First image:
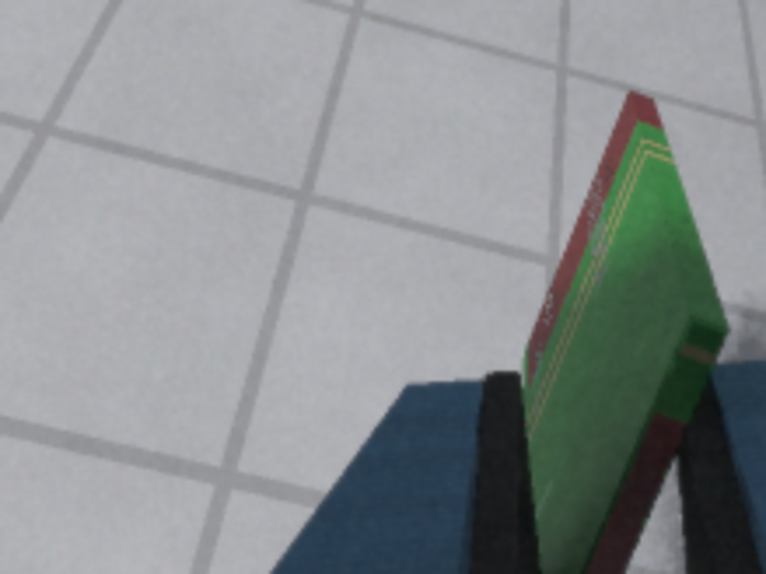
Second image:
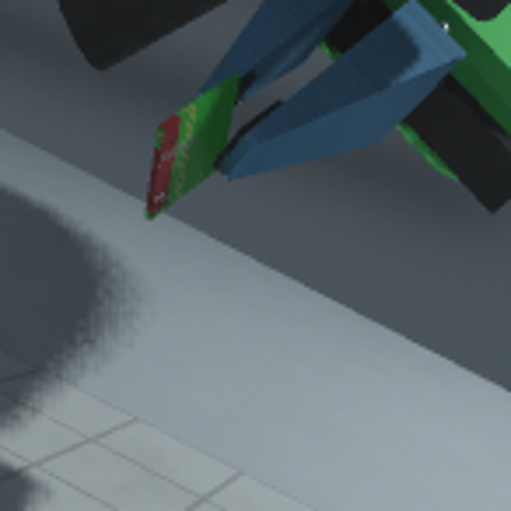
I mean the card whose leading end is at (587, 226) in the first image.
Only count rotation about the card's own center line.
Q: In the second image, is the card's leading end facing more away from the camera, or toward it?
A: Toward

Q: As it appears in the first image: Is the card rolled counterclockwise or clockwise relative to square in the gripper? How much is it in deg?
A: Clockwise, 26.0 deg

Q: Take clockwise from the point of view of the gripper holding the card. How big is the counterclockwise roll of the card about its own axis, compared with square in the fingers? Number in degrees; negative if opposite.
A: -26.0
